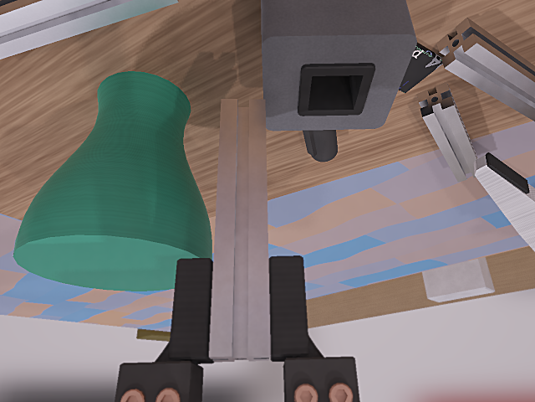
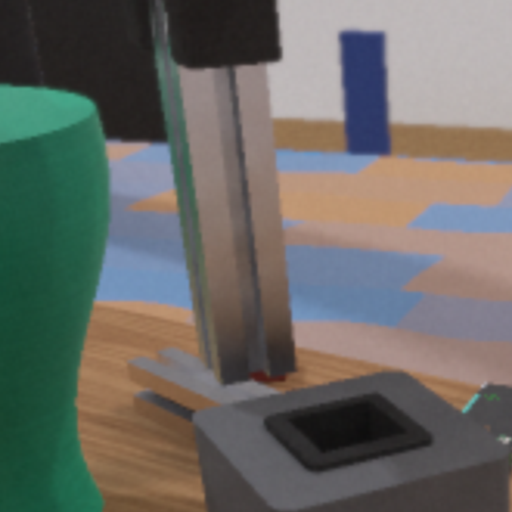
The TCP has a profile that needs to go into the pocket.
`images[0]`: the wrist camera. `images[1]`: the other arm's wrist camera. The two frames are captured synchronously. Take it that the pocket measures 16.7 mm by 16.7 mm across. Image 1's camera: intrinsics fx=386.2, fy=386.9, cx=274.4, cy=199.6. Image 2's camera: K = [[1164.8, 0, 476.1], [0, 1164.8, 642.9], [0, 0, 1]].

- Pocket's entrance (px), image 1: (334,93)
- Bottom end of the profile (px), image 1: (243,113)
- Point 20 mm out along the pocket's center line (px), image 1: (340,141)
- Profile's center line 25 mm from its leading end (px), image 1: (243,173)
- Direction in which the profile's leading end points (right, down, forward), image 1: [-0.03, -0.89, 0.46]
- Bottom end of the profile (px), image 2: (248,366)
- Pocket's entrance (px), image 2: (346,425)
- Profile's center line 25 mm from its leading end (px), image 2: (232,236)
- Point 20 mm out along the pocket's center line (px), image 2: (338,316)
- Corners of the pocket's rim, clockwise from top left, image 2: (286,418), (369,400), (409,432), (322,452)
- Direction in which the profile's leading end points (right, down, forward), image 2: [0.01, 0.82, 0.57]
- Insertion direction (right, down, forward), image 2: [0.01, 0.82, 0.57]
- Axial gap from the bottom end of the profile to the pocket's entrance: 2.0 mm
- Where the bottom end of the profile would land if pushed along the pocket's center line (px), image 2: (249,376)
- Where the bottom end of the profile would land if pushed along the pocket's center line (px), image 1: (243,109)

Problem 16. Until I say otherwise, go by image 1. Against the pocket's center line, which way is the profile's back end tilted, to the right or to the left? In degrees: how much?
0 degrees

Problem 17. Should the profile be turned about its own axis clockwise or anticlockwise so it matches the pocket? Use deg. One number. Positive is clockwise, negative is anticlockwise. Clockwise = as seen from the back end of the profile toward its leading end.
-3

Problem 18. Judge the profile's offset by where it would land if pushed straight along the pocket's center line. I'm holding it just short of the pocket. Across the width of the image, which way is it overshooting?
To the left.

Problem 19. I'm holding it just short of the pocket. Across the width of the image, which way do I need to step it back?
To the right.

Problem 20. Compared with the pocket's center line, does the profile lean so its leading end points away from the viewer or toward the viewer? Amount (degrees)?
0 degrees

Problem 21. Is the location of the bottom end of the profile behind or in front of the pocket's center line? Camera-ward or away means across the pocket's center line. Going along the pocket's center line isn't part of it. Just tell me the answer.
Behind

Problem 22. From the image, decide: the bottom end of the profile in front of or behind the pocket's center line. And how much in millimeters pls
4.7 mm behind

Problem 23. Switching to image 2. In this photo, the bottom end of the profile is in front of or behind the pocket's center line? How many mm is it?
27.3 mm behind

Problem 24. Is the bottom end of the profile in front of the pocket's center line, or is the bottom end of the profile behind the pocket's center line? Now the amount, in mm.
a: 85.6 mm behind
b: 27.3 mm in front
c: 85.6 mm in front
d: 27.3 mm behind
d
